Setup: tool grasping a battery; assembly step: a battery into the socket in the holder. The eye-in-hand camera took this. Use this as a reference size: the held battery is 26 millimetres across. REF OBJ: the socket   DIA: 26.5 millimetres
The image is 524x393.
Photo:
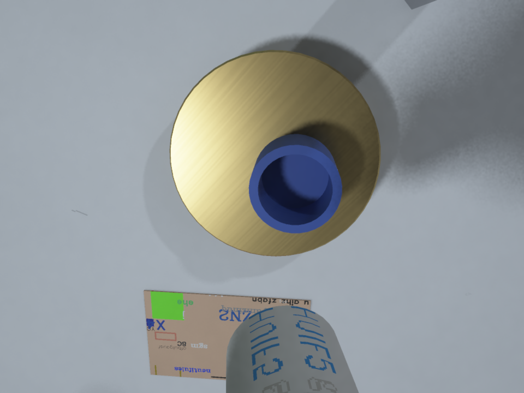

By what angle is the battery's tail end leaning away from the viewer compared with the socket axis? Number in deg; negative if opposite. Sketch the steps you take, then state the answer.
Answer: If it were straight, the battery would be seen about 40° from end-on
It's seen about 39° from end-on
Its tail end leans 40 - 39 = 1° toward the viewer, so its tip points away from the viewer
Final answer: -1
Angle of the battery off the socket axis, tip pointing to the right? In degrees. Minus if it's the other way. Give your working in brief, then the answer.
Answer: Tip at [282, 353]
10 mm back along its center line: [288, 385]
If it were straight, that would be at [281, 386]
The difference has a component of 7.2 px to the right
At about 4.83 px/mm, that's 7.2 / 4.83 = 1.5 mm
Its tail end leans asin(1.5 / 10) = 9° that way, so its tip points to the left
Final answer: -9
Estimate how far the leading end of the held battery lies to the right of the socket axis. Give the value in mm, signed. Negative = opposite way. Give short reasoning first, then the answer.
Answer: Tip at [282, 353], socket at [295, 190]
Gap along the axis ≈ 61.2 mm
Pushed straight in, it lands at [287, 240]
Its miss has a component of 6.8 px to the left
Scale that way ≈ 2.76 px/mm
Offset = 6.8 / 2.76 = 2.5 mm
Final answer: -2.5
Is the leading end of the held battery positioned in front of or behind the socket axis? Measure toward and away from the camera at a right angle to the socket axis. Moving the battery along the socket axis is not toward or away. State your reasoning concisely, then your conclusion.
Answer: Tip at [282, 353], socket at [295, 190]
Gap along the axis ≈ 61.2 mm
Pushed straight in, it lands at [287, 240]
Its miss has a component of 49.7 px away from the viewer
Scale that way ≈ 2.56 px/mm
Offset = 49.7 / 2.56 = 19.4 mm
Final answer: Behind
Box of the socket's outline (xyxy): [258, 154, 332, 224]
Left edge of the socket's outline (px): [257, 190]
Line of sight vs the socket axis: 18°
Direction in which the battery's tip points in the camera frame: [-0.08, -0.30, 0.95]
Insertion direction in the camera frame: [0.07, -0.33, 0.94]
